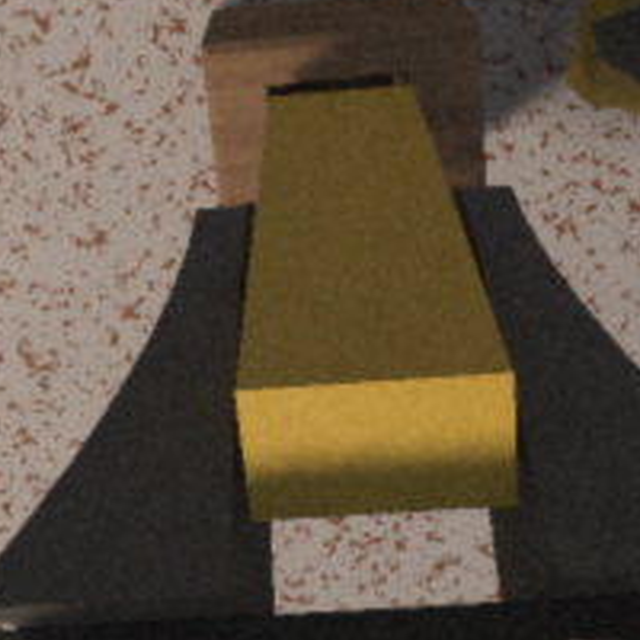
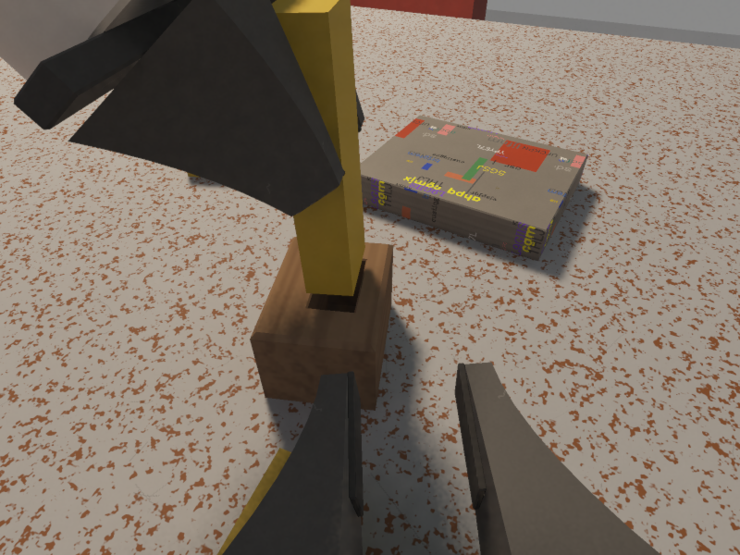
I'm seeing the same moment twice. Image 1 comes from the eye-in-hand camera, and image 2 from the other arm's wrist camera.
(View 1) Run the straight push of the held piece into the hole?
No. Tilt the held piece's rear end 2° right and 2° toward the camera, pivoting on its tip. Then push it straight in.
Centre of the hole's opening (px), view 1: (340, 119)
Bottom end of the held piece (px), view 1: (343, 130)
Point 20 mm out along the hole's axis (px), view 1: (349, 158)
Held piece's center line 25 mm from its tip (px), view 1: (350, 192)
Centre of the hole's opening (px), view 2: (338, 282)
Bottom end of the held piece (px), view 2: (337, 268)
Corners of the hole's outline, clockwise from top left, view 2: (324, 256), (366, 259), (354, 311), (307, 307)
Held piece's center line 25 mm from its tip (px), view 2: (330, 204)
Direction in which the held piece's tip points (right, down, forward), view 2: [0.04, 0.77, 0.64]
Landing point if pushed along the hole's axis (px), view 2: (338, 282)
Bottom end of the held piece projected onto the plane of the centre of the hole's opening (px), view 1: (341, 119)
